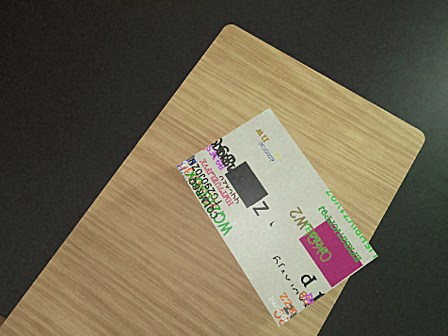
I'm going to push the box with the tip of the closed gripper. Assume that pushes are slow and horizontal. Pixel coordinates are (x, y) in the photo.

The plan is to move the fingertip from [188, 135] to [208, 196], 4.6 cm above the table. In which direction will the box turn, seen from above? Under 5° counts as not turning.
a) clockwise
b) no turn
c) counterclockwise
c
